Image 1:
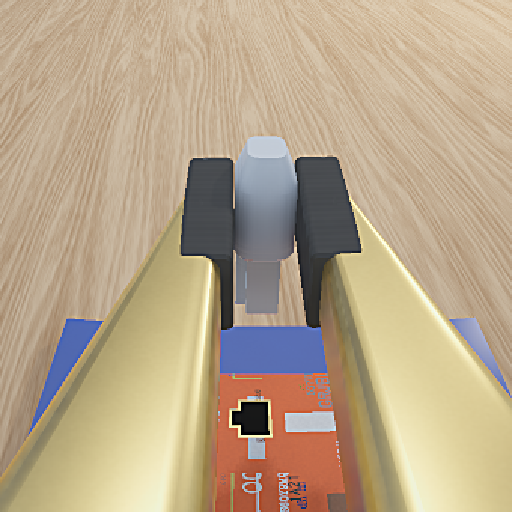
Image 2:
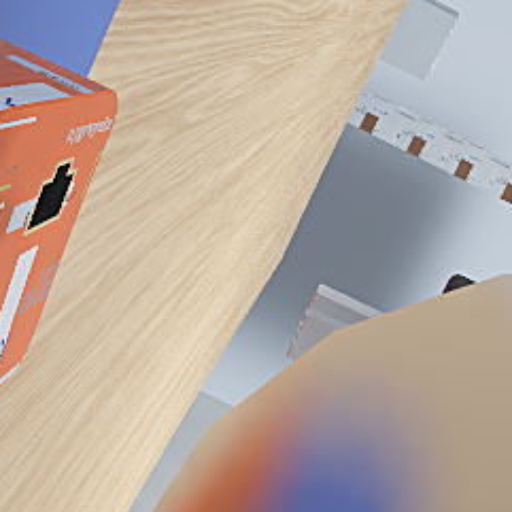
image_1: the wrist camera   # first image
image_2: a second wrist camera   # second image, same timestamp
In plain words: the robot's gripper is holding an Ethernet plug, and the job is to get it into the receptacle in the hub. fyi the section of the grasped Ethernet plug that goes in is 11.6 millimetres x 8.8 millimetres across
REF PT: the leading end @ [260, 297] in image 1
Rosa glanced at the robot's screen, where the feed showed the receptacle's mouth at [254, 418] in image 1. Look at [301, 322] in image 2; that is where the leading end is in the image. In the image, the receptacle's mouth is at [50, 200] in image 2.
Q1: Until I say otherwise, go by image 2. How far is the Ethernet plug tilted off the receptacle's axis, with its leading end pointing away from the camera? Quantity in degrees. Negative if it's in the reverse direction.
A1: 0
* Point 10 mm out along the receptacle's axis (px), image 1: [256, 391]
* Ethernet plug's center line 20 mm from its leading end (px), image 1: [264, 219]
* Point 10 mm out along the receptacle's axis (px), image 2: [112, 230]
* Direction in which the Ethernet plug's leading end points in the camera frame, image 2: [-0.89, -0.43, -0.16]
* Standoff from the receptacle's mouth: 39 mm
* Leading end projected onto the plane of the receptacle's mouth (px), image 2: [50, 201]
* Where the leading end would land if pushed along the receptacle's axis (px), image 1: [255, 418]
